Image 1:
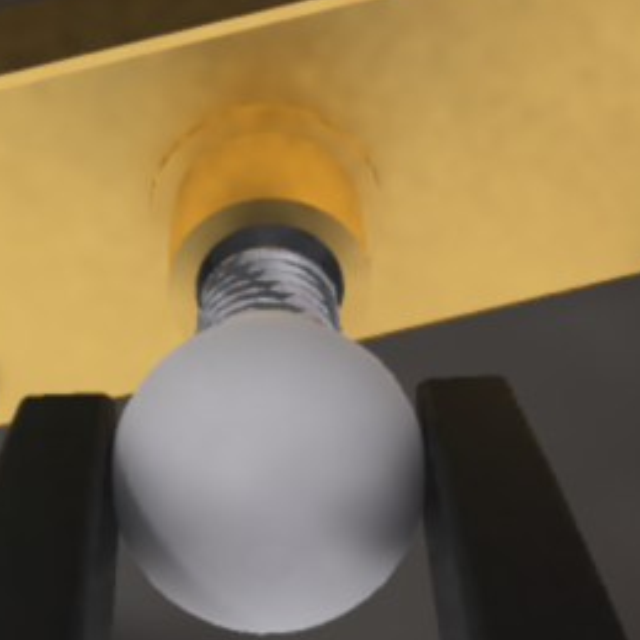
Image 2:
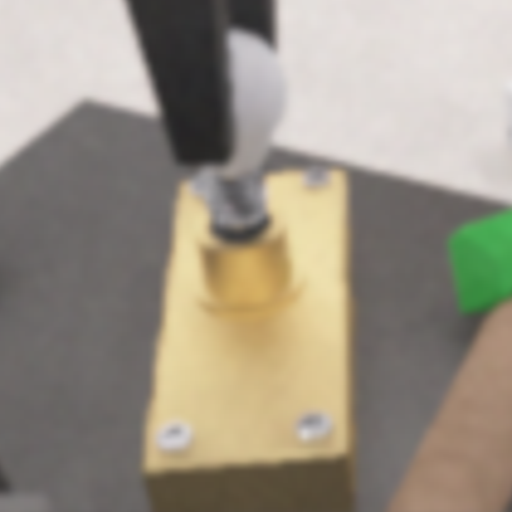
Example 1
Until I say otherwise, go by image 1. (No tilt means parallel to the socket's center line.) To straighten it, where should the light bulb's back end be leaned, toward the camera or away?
It should be leaned away from the camera.
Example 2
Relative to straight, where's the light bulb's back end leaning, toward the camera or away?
It's leaning toward the camera.
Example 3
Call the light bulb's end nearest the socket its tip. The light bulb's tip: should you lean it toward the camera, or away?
toward
